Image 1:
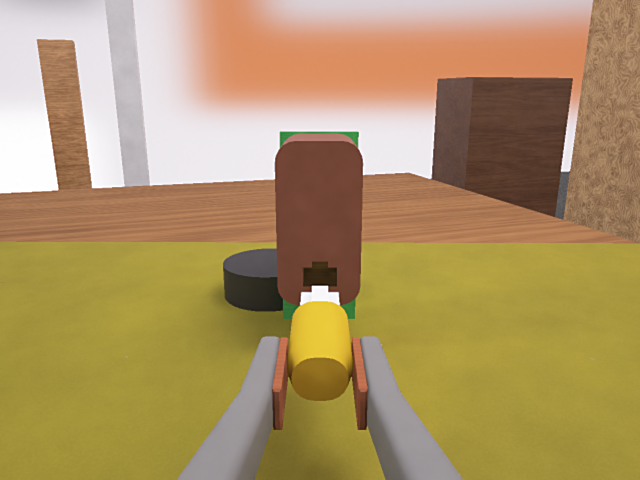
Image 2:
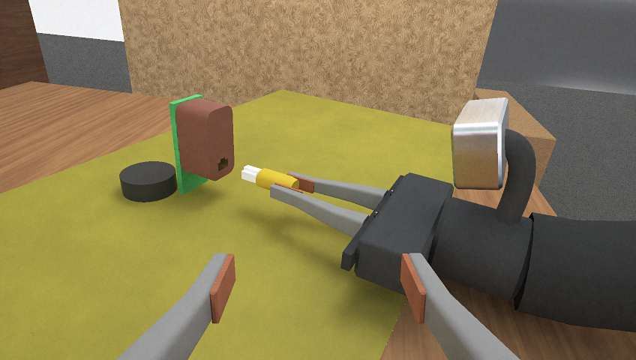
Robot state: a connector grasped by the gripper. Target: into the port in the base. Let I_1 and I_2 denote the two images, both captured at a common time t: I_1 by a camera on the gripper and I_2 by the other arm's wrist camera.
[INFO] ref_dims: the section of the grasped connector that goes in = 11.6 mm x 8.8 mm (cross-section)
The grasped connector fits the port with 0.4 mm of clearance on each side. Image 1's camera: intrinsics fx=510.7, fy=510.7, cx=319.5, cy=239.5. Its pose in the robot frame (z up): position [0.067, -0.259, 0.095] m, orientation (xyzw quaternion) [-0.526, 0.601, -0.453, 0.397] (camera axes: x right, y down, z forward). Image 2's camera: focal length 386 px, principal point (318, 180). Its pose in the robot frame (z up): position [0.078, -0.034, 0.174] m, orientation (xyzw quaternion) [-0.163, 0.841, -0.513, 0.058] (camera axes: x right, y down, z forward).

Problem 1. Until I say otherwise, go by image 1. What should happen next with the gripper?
It's lined up and straight, so slide it straight in.
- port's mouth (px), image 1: (319, 276)
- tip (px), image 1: (319, 301)
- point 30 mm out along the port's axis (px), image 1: (319, 310)
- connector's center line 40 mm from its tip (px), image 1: (320, 366)
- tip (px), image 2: (245, 172)
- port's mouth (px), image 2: (223, 164)
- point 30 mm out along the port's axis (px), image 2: (253, 174)
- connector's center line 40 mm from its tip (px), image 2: (288, 185)
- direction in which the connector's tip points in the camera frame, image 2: [-0.89, -0.27, 0.37]
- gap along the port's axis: 22.8 mm
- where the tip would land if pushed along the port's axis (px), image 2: (223, 164)
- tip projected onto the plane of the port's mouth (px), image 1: (319, 277)
